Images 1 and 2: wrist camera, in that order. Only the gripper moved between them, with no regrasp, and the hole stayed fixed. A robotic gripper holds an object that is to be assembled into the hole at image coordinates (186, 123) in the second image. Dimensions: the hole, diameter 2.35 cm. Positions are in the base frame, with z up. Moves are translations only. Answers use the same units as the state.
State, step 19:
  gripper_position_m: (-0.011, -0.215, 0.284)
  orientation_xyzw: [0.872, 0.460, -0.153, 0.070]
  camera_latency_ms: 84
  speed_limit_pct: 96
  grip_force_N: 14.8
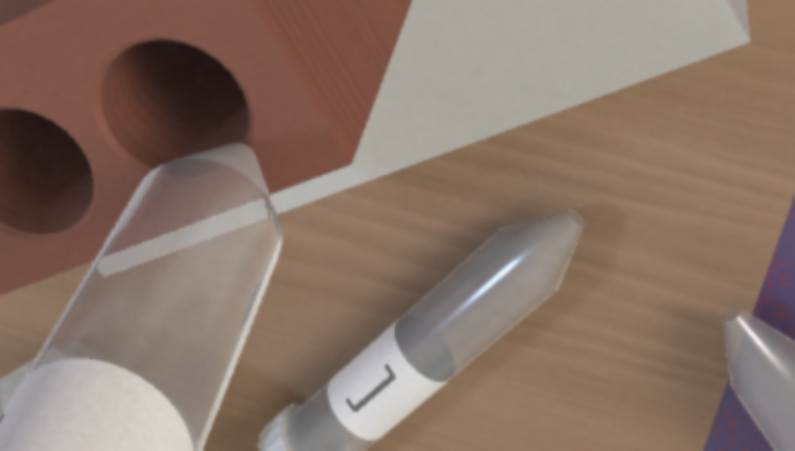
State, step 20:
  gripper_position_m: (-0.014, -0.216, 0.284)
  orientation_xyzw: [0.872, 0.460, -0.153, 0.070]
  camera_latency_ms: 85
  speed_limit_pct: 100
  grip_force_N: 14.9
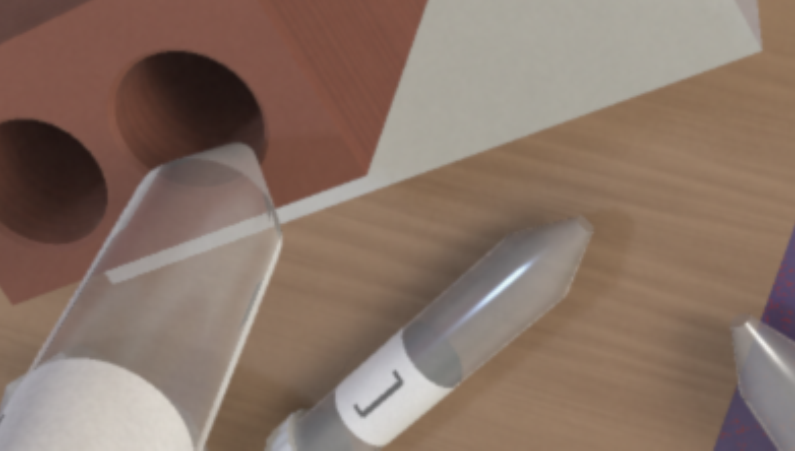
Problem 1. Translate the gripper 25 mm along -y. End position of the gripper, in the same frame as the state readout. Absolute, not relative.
(-0.014, -0.241, 0.284)
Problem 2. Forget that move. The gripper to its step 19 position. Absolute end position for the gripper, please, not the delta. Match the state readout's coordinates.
(-0.011, -0.215, 0.284)
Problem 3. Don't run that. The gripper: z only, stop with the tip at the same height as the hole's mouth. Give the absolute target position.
(-0.014, -0.216, 0.283)
